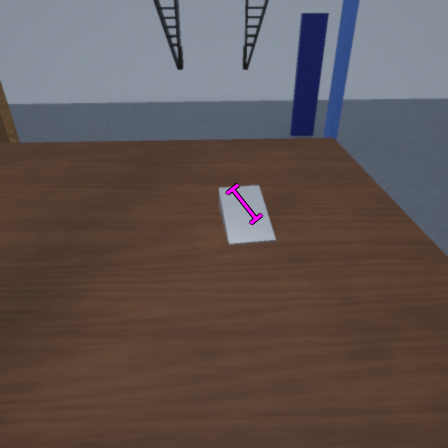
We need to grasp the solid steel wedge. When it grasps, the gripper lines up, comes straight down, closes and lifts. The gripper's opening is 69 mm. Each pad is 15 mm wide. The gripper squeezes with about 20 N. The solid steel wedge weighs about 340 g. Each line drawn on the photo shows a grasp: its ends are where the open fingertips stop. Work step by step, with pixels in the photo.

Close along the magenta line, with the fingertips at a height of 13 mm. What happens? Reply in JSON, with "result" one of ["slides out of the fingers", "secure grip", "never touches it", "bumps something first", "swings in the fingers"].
Open fingertips: [232, 189] and [256, 219]
Way in: clear.
The fingers overlap it by 10 mm from their tips.
They meet a corner or a slope.
That's too steep for friction to hold.
Answer: {"result": "slides out of the fingers"}
